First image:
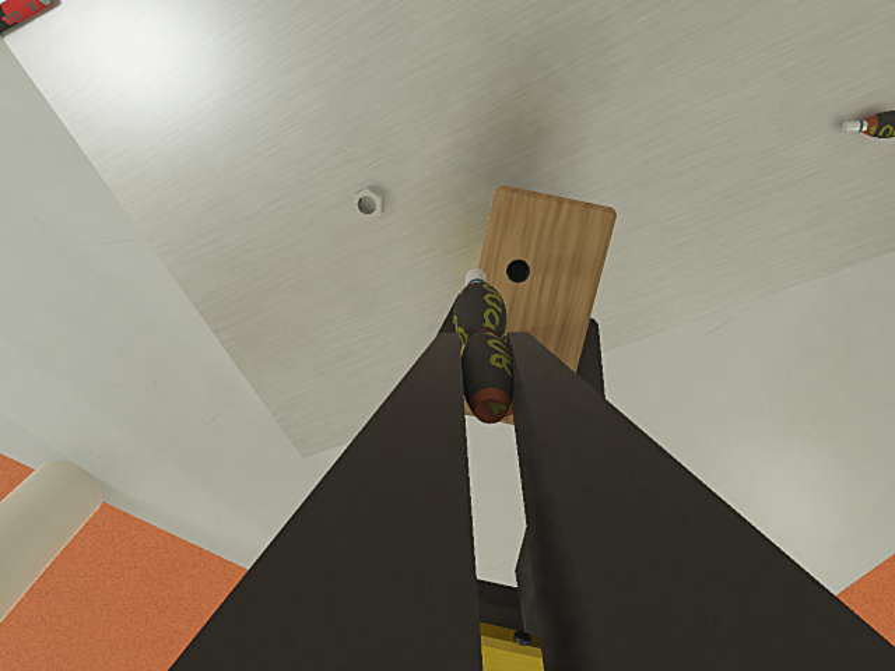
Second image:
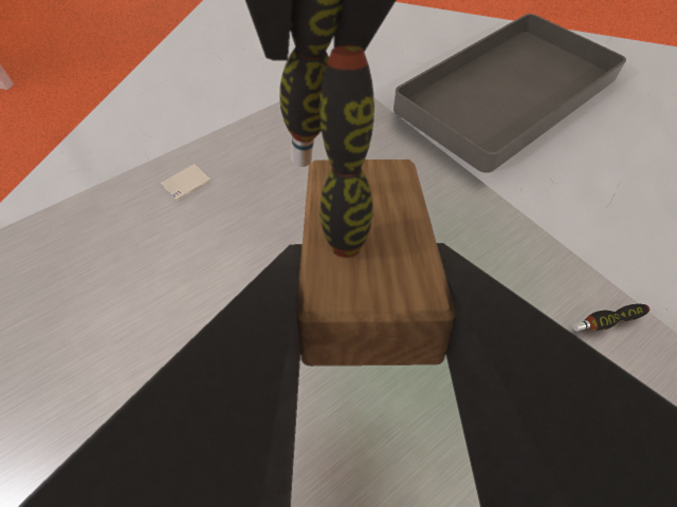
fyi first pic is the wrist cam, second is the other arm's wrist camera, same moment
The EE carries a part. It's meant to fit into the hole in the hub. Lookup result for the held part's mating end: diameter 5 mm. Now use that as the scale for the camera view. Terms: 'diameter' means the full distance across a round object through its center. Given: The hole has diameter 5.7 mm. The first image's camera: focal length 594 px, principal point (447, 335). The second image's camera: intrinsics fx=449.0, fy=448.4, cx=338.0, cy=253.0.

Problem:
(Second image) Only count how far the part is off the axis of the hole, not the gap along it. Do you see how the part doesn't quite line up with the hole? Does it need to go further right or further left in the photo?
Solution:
It needs to go further right.
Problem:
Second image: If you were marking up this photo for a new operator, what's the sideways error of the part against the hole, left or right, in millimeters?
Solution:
Left, 10.6 mm
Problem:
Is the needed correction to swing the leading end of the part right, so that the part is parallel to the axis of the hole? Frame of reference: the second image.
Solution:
yes
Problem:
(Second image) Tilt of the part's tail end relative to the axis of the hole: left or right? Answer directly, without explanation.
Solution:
right
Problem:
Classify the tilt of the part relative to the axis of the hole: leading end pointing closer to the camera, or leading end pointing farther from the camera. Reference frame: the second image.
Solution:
farther
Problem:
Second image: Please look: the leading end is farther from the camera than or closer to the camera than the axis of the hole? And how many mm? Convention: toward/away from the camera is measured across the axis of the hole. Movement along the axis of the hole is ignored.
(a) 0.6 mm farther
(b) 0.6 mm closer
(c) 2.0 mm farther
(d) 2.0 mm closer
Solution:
d
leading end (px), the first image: (475, 277)
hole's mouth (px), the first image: (518, 271)
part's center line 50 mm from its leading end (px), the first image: (489, 404)
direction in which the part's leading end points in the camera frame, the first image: [-0.01, -0.52, 0.86]
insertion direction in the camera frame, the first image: [0.07, -0.22, 0.97]
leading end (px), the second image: (301, 159)
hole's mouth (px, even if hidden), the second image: (344, 195)
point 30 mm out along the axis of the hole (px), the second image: (344, 81)
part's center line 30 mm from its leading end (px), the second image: (310, 47)
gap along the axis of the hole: 12.1 mm
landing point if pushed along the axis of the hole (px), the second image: (304, 200)
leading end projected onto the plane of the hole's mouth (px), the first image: (476, 271)
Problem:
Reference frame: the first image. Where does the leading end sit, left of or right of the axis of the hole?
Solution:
left
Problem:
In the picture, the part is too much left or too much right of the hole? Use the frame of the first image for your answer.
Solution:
Too much left
